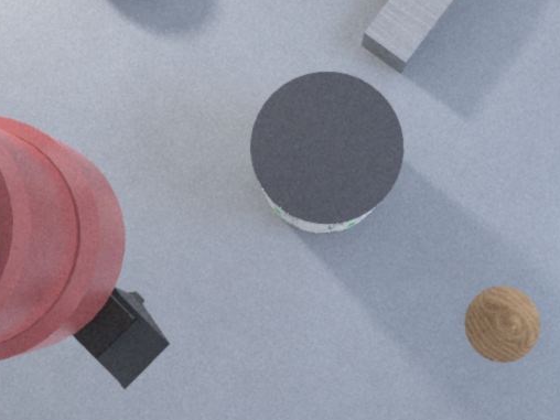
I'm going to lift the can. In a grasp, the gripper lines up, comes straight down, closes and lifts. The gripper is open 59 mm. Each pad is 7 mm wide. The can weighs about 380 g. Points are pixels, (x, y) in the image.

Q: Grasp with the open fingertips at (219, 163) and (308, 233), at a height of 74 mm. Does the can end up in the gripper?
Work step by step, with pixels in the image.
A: Way in: a finger hits the can at (316, 222).
Answer: No.
